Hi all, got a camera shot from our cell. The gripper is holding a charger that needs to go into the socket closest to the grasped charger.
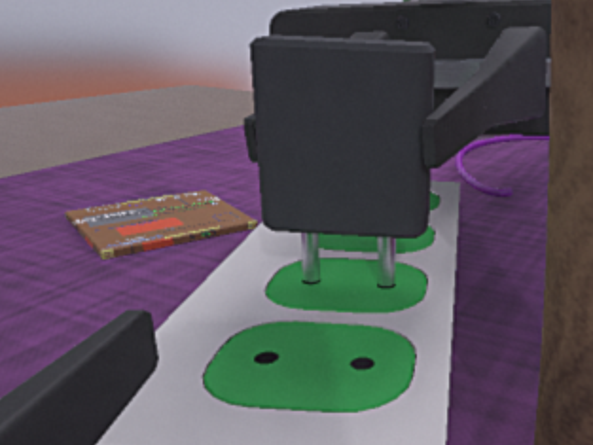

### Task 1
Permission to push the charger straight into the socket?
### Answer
Yes. It's lined up and straight, so push it straight in.
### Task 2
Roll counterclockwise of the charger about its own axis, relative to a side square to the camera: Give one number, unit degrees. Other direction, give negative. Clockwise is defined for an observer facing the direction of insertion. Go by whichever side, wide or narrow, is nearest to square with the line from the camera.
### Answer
-11
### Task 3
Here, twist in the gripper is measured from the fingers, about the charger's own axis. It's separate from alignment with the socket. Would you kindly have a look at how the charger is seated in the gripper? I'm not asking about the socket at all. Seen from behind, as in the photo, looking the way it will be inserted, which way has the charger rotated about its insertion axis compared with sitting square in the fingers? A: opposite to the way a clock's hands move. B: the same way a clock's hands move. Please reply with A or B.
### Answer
A
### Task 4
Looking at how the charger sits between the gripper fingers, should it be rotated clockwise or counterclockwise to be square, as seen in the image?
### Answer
Clockwise
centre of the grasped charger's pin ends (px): (348,282)
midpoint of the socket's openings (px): (348,282)
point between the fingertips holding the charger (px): (336,144)
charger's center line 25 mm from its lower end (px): (347,186)
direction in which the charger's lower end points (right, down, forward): [-0.04, 0.93, 0.37]
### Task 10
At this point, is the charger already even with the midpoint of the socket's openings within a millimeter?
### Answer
yes
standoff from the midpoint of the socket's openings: 0.2 mm
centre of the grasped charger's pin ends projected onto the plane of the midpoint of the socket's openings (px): (348,282)
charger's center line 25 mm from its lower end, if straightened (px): (347,186)
